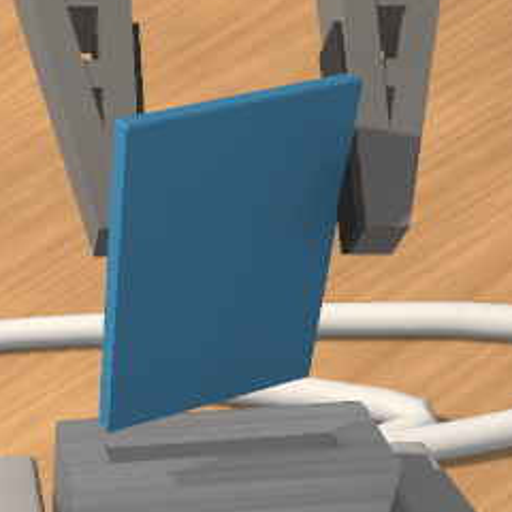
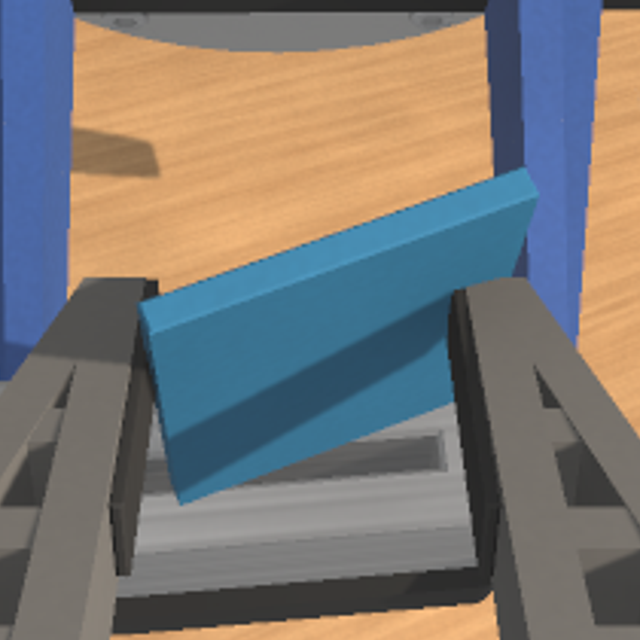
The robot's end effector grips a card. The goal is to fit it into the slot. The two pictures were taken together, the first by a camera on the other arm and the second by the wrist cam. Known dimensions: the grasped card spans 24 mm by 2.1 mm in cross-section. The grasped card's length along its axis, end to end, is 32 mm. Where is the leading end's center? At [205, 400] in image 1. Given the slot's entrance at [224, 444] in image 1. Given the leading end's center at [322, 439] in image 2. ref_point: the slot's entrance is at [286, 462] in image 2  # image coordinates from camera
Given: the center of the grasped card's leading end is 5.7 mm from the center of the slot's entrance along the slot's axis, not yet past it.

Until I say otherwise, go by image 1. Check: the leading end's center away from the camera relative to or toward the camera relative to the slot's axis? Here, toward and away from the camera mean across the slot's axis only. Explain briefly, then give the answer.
Image 1: leading end at [205, 400], slot at [224, 444]
Image 2: leading end at [322, 439], slot at [286, 462]
Let g be the gap along the axis, d the offset away from image 1's camera, and s the offset to the right in image 1
s ≈ -2.6 mm
In image 1 it looks 4.3 mm out along the axis: 0.82 g + 0.58 d + 0.01 s = 4.3
In image 2 it looks 1.8 mm out along the axis: 0.32 g - 0.92 d + 0.24 s = 1.8
Solving: g = 5.7 mm, d = -0.6 mm
=> toward

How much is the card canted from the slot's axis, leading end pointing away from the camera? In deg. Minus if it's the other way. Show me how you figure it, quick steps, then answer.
If it were straight, the card would be seen about 57° from end-on
It's seen about 56° from end-on
Its back end leans 57 - 56 = 1° toward the camera, so its leading end points away from the camera
=> 1

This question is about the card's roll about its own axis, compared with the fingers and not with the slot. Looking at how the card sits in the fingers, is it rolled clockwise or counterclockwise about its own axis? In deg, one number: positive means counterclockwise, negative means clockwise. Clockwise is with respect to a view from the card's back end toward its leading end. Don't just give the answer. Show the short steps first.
Across its leading end, its midline runs from [103, 428] to [302, 373]
Square in the fingers, that would run from [90, 403] to [321, 397]
So it's rolled about 22° counterclockwise
=> 22

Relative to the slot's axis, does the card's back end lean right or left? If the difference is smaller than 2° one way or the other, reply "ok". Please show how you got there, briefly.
Leading end at [205, 400]
30 mm back along its center line: [239, 120]
If it were straight, that would be at [244, 118]
The difference has a component of 4.5 px left
At about 11.45 px/mm, that's 4.5 / 11.45 = 0.4 mm
Its back end leans asin(0.4 / 30) = 1° that way, so its leading end points right
=> ok

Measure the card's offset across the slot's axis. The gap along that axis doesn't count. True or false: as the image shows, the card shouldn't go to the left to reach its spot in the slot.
True

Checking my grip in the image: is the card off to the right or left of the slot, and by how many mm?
Left, 2.6 mm

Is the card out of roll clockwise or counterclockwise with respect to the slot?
counterclockwise

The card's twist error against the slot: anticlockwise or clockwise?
The twist error is anticlockwise.
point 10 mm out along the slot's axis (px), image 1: [237, 365]
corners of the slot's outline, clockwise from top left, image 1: [108, 444], [332, 429], [341, 444], [113, 460]
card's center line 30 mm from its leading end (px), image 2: [340, 262]
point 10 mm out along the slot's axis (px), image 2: [286, 420]
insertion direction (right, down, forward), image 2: [-0.01, 0.36, 0.93]
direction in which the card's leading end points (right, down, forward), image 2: [-0.02, 0.37, 0.93]
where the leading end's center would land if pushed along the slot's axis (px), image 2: [320, 462]
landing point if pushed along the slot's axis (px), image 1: [199, 444]

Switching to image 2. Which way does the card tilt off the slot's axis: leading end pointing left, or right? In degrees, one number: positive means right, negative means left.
-1
